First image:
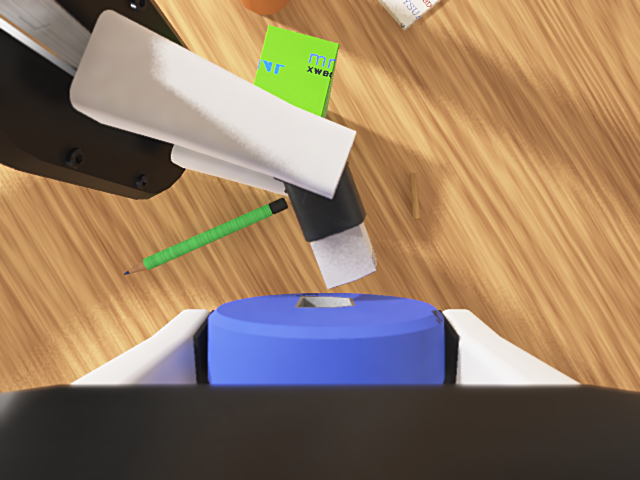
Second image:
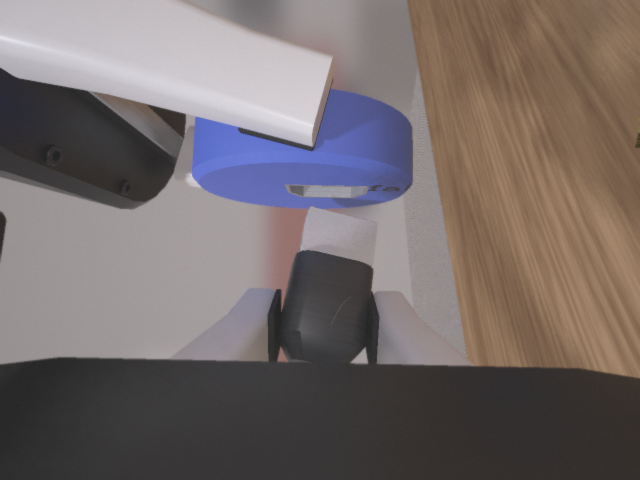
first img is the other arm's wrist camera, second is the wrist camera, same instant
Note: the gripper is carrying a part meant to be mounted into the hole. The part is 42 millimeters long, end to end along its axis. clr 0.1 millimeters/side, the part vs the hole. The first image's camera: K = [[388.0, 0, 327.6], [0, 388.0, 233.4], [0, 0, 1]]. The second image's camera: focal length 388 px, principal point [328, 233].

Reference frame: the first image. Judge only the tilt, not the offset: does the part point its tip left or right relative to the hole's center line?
right
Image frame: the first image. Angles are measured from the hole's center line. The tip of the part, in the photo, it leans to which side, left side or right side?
right
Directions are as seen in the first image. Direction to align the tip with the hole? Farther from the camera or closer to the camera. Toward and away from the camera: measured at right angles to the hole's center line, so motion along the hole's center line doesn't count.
closer
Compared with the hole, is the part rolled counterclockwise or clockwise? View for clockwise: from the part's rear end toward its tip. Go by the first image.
clockwise
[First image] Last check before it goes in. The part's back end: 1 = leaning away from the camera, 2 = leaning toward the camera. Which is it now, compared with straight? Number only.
2
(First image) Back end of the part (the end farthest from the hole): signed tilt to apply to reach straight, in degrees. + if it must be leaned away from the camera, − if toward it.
9°
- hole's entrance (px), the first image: [325, 301]
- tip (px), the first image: [354, 272]
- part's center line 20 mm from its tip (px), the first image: [330, 208]
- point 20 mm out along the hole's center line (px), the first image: [325, 231]
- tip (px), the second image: [338, 224]
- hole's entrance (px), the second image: [327, 191]
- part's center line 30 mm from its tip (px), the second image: [322, 321]
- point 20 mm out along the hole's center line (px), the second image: [325, 262]
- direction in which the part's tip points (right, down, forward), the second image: [0.16, -0.88, 0.45]
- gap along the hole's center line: 8 mm
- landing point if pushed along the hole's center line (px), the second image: [339, 198]
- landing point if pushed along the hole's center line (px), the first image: [354, 299]
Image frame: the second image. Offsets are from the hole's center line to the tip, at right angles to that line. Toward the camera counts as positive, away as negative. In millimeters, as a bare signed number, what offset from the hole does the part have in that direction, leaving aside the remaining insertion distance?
-9
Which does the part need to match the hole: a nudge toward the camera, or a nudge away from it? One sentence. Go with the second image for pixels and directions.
It needs a nudge toward the camera.
